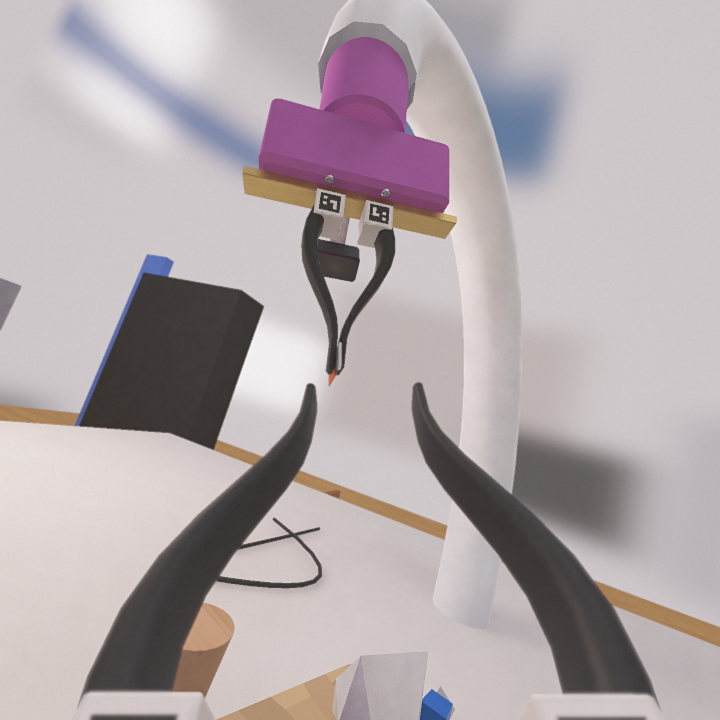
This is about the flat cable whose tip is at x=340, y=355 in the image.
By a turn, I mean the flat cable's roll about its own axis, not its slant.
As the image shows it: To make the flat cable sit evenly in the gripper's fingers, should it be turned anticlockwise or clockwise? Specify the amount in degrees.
Clockwise, 5.4°
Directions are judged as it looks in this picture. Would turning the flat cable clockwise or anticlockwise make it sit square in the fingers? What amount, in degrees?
Clockwise, 5.4°
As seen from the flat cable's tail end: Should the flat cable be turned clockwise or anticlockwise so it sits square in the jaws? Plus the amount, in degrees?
Anticlockwise, 5.4°
